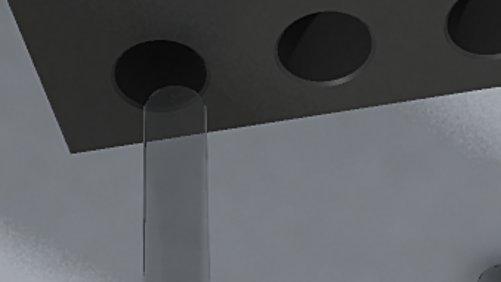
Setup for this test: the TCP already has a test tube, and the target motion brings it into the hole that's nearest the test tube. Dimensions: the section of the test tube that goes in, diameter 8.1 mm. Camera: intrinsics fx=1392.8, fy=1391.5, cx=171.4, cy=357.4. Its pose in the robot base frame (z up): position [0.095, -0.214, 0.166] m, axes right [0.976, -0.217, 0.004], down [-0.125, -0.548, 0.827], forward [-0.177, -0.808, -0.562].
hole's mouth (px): [160, 77]
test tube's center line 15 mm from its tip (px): [175, 192]
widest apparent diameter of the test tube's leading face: 56 px
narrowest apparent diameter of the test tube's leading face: 41 px
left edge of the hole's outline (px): [114, 77]
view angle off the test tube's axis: 44°
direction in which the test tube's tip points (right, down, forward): [0.00, -0.81, 0.58]
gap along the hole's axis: 4 mm
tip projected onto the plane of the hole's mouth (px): [174, 84]
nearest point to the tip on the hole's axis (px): [160, 99]
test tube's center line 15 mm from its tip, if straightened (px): [175, 195]
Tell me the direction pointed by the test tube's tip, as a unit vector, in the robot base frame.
[-0.01, -0.03, -1.00]
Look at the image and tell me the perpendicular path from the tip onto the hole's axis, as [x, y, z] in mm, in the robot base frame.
[-1.5, 1.7, 0.0]
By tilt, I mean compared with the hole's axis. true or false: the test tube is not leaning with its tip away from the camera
false
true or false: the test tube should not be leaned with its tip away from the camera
true
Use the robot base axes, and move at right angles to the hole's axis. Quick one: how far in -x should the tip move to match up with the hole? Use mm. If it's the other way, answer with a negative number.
2
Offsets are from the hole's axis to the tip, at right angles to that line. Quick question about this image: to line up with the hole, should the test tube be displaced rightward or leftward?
It should be displaced leftward.
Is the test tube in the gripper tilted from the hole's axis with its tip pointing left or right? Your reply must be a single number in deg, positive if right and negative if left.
0
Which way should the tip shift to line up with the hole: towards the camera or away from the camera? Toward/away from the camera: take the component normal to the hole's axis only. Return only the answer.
towards
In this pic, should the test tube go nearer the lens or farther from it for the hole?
Nearer
